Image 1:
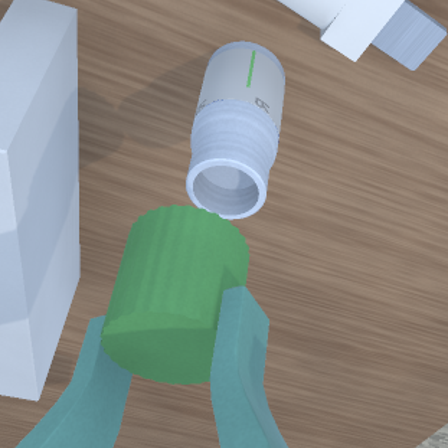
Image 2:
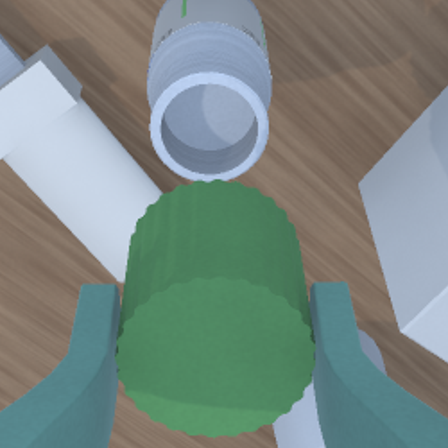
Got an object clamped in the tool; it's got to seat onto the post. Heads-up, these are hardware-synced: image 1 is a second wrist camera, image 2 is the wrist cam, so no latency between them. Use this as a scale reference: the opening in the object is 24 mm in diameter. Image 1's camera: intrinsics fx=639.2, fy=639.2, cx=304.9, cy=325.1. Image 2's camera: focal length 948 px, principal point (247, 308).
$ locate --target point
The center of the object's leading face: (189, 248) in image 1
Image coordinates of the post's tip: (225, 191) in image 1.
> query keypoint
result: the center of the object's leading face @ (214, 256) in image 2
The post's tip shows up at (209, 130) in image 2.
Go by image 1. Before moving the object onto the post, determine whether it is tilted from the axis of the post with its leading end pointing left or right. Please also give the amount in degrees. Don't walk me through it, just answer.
0 deg

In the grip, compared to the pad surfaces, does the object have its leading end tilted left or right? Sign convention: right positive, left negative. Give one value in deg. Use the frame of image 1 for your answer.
0

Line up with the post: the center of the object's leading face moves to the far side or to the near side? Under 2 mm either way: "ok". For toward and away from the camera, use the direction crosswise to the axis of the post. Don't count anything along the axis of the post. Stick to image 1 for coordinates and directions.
Far side

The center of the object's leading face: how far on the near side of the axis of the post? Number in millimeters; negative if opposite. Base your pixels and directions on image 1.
7.3

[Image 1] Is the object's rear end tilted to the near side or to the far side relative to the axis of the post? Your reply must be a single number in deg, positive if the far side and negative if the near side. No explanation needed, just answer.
0
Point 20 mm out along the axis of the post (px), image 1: (216, 245)
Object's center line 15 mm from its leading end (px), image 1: (179, 299)
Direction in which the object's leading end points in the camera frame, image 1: [0.05, -0.82, 0.58]
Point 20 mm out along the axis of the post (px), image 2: (209, 179)
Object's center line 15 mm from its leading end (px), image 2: (215, 306)
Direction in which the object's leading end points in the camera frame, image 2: [-0.03, -0.56, 0.83]
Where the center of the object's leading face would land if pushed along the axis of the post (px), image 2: (213, 176)
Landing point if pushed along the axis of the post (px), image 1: (206, 166)

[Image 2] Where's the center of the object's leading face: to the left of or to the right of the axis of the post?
Right

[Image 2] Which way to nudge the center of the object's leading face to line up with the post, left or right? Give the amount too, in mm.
Left, 0.8 mm

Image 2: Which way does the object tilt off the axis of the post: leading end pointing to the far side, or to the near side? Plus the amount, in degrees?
0 deg
